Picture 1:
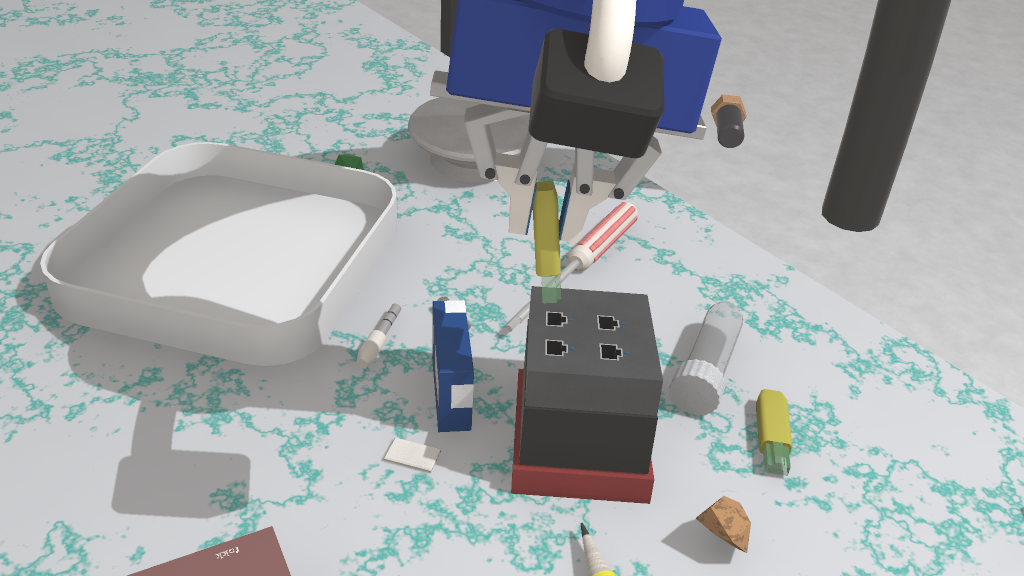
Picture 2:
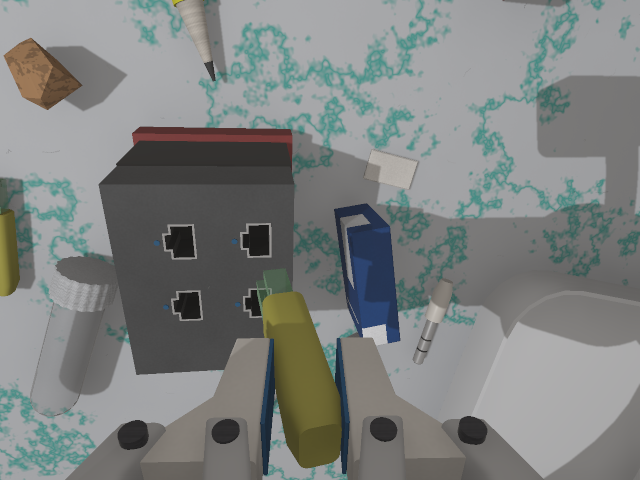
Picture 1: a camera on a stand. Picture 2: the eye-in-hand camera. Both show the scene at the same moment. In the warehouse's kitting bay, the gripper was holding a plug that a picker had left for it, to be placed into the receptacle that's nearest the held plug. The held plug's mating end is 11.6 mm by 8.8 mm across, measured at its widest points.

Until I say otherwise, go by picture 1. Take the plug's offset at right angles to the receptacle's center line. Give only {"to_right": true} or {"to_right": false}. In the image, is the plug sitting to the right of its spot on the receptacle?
{"to_right": false}
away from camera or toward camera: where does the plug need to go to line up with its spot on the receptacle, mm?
toward camera, 2 mm
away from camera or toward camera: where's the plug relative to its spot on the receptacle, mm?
away from camera, 2 mm
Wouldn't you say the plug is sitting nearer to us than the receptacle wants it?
No
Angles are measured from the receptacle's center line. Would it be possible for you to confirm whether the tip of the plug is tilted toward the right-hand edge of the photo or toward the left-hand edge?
It is tilted toward the right-hand edge.
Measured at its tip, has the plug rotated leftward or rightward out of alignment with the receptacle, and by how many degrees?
Rightward, 7°
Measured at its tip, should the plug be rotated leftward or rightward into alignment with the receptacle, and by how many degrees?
Leftward, 7°
